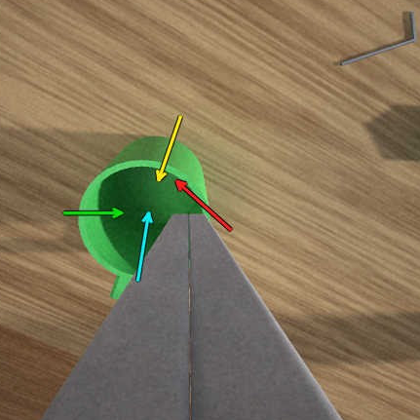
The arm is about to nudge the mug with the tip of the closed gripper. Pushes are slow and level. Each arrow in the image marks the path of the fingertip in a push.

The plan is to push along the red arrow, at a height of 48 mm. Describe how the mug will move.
It slides, and turns counterclockwise by about 40° (seen from above).
